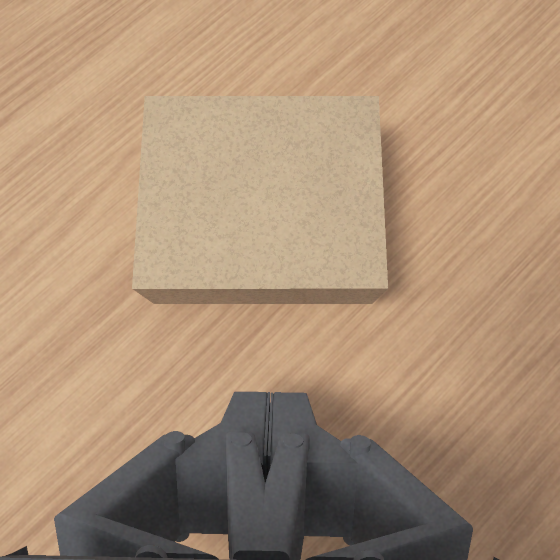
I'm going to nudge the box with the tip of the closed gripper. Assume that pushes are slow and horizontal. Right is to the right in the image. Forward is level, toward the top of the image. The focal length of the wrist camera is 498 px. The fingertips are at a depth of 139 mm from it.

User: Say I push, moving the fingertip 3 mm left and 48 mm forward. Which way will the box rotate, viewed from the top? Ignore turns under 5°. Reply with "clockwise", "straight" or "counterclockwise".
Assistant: straight
